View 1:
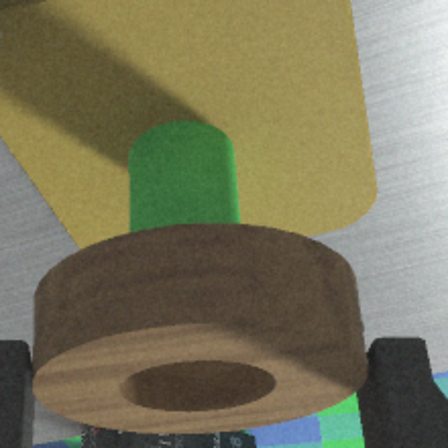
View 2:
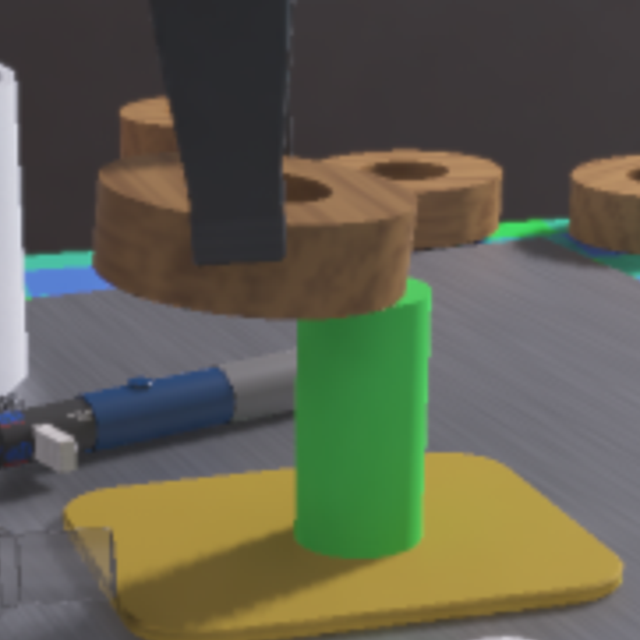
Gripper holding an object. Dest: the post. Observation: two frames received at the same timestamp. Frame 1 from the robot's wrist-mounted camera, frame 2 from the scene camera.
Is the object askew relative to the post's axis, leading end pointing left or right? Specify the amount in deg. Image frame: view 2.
6° left
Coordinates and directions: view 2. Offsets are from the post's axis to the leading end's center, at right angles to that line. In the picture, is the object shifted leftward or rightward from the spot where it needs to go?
It's shifted leftward.
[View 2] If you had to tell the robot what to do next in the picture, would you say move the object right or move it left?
I'd say move it right.
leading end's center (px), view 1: (192, 301)
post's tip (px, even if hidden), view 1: (190, 341)
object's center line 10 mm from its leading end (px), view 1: (195, 362)
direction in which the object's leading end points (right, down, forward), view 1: [-0.01, -0.93, 0.37]
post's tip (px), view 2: (363, 290)
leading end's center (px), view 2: (248, 276)
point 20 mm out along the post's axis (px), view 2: (367, 159)
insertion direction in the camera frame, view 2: [0.04, 0.90, 0.43]
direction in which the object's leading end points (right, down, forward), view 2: [-0.06, 0.90, 0.43]
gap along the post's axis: 3 mm
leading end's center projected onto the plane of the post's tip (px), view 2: (248, 292)
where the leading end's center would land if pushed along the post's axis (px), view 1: (191, 287)
